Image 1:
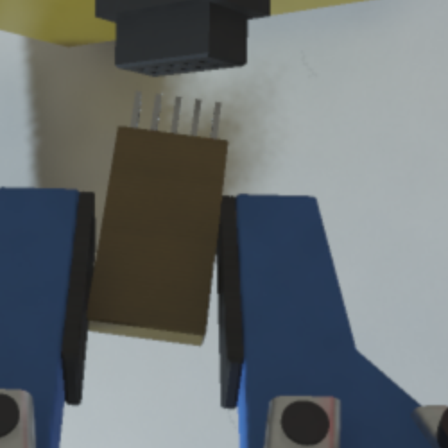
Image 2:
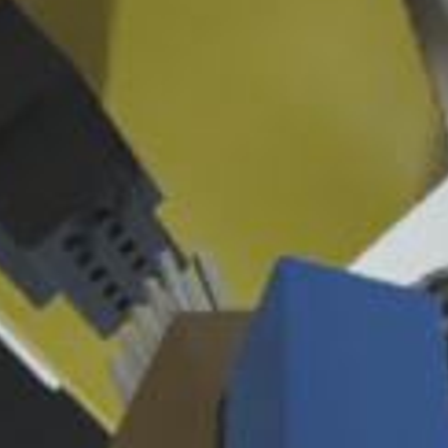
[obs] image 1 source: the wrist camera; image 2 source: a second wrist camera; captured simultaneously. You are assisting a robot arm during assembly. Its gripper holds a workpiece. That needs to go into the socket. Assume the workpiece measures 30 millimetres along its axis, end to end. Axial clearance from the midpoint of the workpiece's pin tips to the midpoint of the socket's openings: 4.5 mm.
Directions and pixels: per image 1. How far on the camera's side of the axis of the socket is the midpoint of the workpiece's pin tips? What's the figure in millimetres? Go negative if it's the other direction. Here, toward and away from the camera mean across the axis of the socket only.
0
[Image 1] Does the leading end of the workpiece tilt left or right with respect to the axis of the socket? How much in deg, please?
Right, 6°
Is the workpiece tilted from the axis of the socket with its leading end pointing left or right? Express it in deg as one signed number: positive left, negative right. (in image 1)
-6
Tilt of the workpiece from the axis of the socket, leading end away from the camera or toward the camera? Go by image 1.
Away
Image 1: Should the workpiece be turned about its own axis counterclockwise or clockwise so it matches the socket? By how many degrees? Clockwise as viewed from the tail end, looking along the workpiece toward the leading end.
Counterclockwise, 41°
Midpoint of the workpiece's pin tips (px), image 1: (178, 102)
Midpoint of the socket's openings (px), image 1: (179, 67)
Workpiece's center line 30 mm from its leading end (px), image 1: (145, 332)
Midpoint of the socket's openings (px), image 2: (114, 260)
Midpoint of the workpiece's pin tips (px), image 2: (154, 308)
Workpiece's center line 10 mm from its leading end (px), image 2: (204, 434)
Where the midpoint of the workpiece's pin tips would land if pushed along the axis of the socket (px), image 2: (112, 261)
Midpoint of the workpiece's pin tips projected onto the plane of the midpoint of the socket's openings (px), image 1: (179, 67)
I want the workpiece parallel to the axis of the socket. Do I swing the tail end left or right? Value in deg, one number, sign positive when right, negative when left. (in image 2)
+17
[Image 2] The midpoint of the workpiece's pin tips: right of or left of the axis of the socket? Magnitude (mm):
0 mm
